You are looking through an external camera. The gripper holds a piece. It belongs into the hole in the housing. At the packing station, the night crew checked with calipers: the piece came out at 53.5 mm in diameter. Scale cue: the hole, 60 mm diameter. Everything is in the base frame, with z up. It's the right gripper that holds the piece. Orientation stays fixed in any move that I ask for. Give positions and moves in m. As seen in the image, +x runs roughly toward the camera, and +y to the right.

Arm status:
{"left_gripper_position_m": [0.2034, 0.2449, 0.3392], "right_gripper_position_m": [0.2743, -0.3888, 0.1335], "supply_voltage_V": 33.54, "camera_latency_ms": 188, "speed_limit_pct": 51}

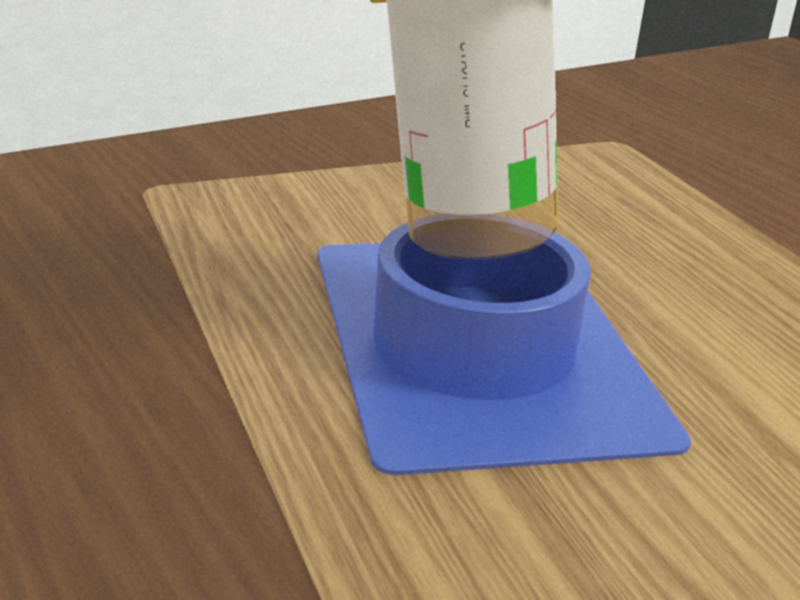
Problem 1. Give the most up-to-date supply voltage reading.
33.54 V

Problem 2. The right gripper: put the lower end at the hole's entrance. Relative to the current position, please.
[0.0097, 0.0012, -0.0059]

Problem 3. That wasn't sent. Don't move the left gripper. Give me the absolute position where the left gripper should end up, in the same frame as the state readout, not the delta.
[0.2034, 0.2449, 0.3392]
